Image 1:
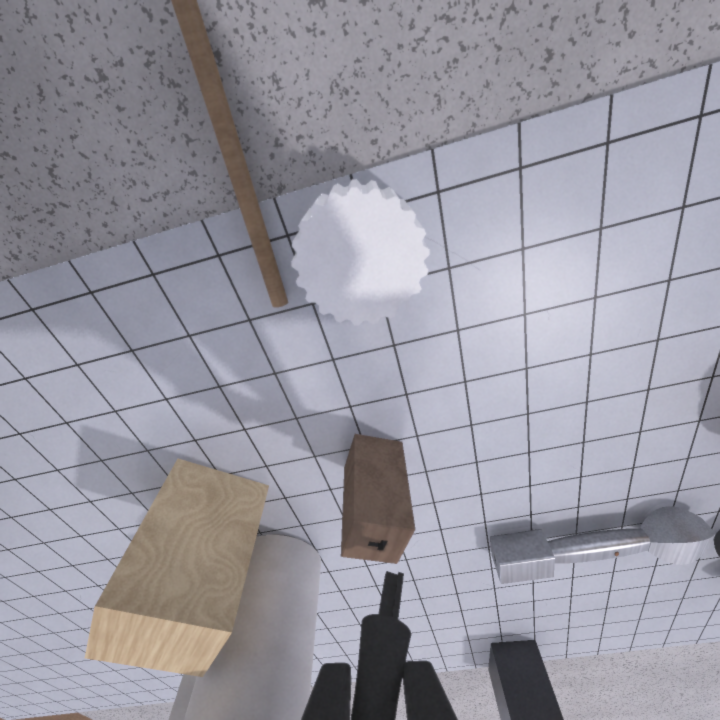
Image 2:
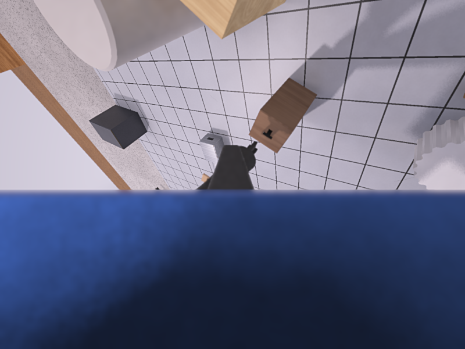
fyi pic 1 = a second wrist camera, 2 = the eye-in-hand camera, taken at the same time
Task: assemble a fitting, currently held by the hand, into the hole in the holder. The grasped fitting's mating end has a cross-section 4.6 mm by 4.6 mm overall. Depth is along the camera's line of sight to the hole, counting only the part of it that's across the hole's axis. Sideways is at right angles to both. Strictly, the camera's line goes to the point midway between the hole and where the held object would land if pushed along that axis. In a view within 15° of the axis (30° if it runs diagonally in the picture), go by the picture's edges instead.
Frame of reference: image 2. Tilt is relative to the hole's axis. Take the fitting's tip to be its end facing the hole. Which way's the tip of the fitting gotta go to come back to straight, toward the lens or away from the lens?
Toward

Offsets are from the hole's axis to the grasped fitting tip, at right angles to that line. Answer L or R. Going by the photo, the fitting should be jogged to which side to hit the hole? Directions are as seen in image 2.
R

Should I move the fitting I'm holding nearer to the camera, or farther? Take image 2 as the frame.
I should move it nearer.

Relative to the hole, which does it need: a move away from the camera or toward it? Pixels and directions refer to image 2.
toward

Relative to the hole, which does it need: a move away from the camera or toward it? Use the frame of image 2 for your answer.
toward
